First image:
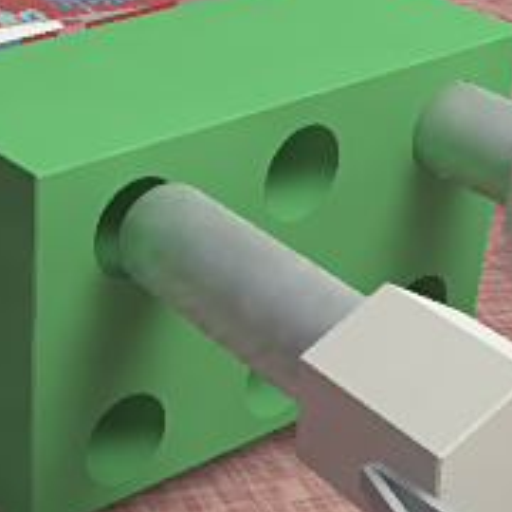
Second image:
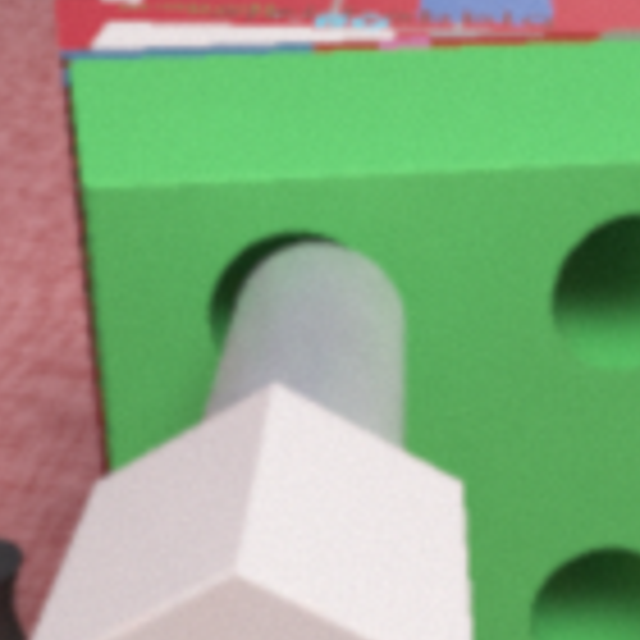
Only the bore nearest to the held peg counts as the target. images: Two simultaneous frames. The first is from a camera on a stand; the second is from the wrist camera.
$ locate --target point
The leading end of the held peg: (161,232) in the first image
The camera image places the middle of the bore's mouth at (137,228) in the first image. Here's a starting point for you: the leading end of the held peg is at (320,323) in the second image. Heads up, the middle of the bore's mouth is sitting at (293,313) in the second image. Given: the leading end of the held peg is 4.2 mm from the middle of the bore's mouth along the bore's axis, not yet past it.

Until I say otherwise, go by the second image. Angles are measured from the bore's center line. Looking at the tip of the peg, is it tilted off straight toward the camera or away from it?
Away

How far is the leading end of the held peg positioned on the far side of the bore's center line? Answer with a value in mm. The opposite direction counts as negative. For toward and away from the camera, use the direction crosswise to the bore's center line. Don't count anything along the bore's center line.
0.9

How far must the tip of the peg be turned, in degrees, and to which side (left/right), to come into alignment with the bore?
9 degrees, left

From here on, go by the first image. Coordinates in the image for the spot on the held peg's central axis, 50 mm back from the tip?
(291,322)

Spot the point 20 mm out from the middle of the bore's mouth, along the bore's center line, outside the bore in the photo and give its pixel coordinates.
(199,265)

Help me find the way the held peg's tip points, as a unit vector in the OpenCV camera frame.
[-0.46, -0.39, 0.79]

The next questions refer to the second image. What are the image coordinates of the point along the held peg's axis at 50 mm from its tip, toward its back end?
(299,465)

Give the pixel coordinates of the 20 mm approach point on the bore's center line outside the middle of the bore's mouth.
(314,374)

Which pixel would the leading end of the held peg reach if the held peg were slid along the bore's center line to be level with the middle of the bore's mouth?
(316,311)

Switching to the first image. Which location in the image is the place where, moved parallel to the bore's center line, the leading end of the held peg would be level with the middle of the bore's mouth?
(148,224)

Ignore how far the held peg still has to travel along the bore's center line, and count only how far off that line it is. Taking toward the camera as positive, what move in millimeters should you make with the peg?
2.5 mm
